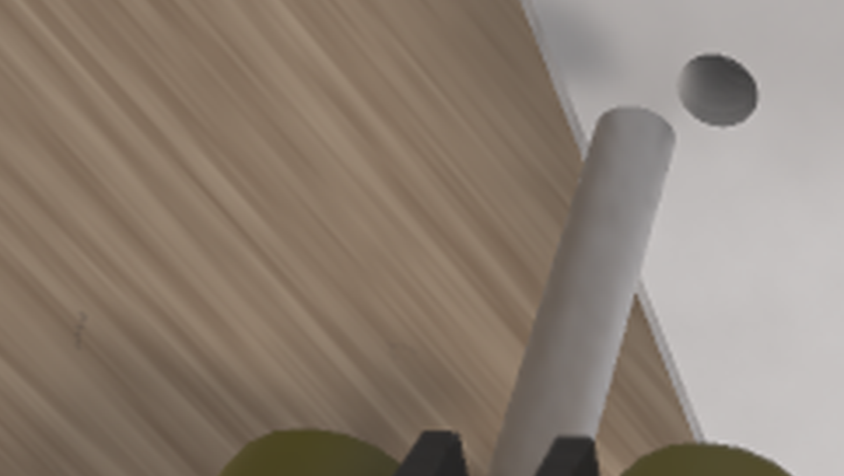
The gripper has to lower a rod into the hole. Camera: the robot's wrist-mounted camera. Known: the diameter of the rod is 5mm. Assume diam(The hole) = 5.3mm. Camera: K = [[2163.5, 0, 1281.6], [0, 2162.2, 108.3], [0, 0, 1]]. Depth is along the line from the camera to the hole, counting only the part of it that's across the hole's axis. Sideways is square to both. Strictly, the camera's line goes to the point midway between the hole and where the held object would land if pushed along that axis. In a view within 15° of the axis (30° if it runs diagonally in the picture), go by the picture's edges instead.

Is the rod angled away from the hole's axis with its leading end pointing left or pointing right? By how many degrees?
12° left
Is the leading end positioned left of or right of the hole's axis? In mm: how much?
2.9 mm left
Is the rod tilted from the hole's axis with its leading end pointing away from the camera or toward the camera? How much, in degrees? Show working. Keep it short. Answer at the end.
Leading end at (635, 134)
20 mm back along its center line: (563, 380)
If it were straight, that would be at (523, 306)
The difference has a component of 54.2 px away from the camera
At about 14.27 px/mm, that's 54.2 / 14.27 = 3.8 mm
Its tail end leans asin(3.8 / 20) = 11° that way, so its leading end points toward the camera
Final answer: 11° toward
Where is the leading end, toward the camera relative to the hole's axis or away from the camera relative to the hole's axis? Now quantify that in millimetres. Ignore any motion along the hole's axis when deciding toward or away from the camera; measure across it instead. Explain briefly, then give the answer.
Leading end at (635, 134), hole at (717, 90)
Gap along the axis ≈ 4.7 mm
Pushed straight in, it lands at (658, 100)
Its miss has a component of 38.2 px away from the camera
Scale that way ≈ 13.06 px/mm
Offset = 38.2 / 13.06 = 2.9 mm
Final answer: 2.9 mm away
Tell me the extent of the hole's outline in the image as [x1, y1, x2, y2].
[676, 54, 758, 127]
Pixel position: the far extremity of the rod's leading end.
(619, 157)
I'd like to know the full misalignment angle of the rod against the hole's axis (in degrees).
16
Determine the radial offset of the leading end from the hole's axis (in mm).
4.1
